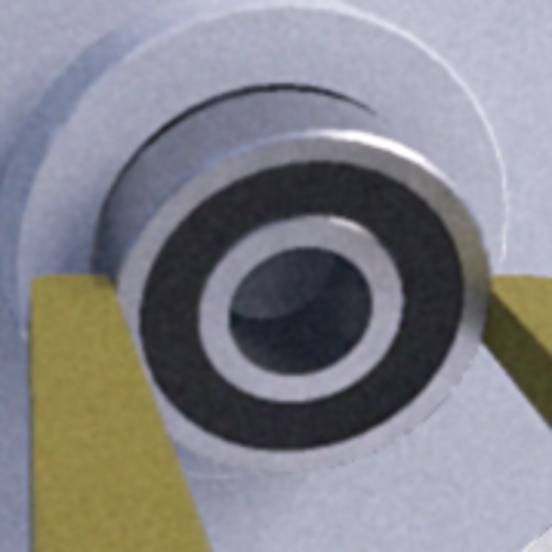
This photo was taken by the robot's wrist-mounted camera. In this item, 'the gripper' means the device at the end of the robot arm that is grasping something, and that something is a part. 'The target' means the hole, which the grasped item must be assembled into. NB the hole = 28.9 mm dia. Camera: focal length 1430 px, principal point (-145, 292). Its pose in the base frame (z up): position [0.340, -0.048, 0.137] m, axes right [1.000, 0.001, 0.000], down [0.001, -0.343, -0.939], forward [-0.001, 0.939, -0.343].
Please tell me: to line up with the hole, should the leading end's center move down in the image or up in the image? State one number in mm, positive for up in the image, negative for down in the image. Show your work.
Leading end at (268, 258), hole at (262, 255)
Gap along the axis ≈ 1.7 mm
Pushed straight in, it lands at (261, 252)
Its miss has a component of 2.8 px up in the image
Scale that way ≈ 11.51 px/mm
Offset = 2.8 / 11.51 = 0.2 mm
Final answer: -0.2
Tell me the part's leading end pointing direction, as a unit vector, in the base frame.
[0.04, 1.00, 0.06]
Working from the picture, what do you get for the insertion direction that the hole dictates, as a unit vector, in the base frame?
[-0.05, 1.00, 0.00]
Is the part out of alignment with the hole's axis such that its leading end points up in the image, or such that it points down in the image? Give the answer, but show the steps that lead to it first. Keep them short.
Leading end at (268, 258)
10 mm back along its center line: (298, 309)
If it were straight, that would be at (311, 301)
The difference has a component of 8.0 px down in the image
At about 12.52 px/mm, that's 8.0 / 12.52 = 0.6 mm
Its back end leans asin(0.6 / 10) = 3° that way, so its leading end points up in the image
Final answer: Up
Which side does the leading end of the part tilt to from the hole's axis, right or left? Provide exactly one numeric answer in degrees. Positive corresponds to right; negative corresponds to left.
+5
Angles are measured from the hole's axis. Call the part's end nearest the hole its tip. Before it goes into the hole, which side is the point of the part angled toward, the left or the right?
It's angled toward the right.
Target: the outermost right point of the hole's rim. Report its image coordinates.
(431, 252)
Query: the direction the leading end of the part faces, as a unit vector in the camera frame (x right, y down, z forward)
[0.04, -0.40, 0.91]
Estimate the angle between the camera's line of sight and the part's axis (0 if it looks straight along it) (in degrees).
26
